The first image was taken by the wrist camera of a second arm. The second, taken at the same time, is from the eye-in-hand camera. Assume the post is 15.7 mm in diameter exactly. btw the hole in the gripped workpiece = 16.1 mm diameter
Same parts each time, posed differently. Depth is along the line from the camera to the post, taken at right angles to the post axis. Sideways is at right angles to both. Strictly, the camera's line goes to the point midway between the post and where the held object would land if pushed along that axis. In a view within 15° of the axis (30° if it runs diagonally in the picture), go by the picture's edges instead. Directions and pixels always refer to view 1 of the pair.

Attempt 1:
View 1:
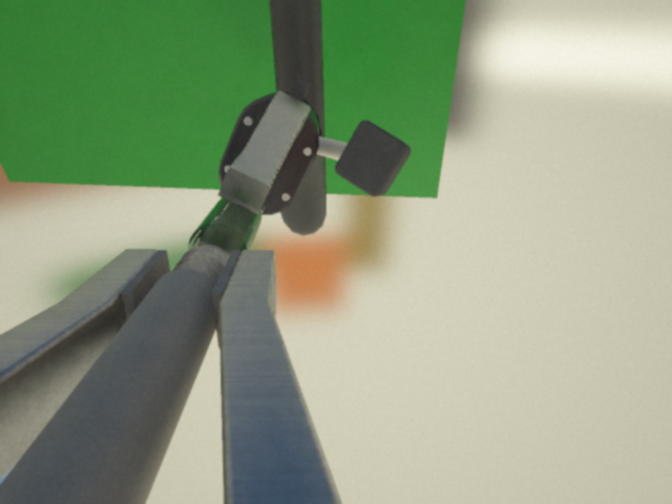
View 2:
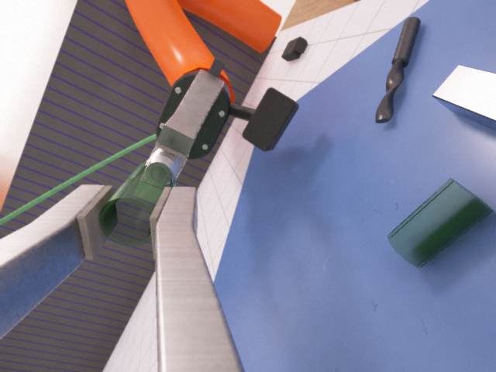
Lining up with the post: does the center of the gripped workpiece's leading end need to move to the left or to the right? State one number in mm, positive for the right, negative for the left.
-0.1
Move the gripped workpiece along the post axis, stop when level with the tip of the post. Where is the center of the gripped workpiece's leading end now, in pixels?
[210, 263]

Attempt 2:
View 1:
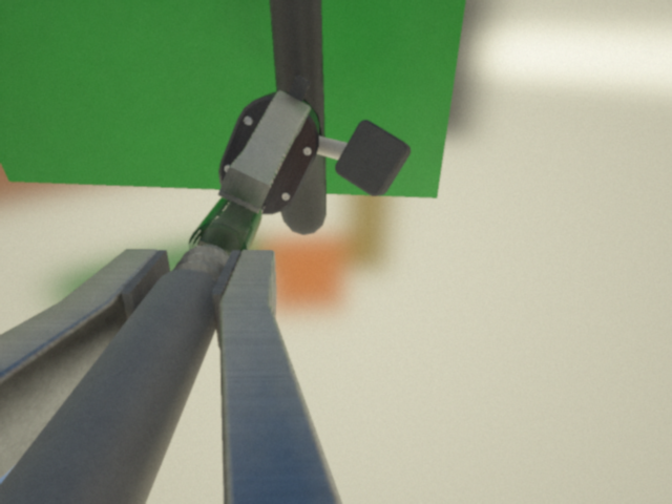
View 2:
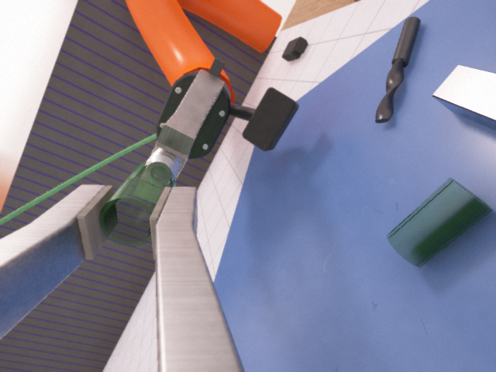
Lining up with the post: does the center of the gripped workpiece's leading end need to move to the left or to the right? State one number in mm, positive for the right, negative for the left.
0.0
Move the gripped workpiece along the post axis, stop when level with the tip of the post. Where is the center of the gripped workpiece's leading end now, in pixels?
[210, 263]
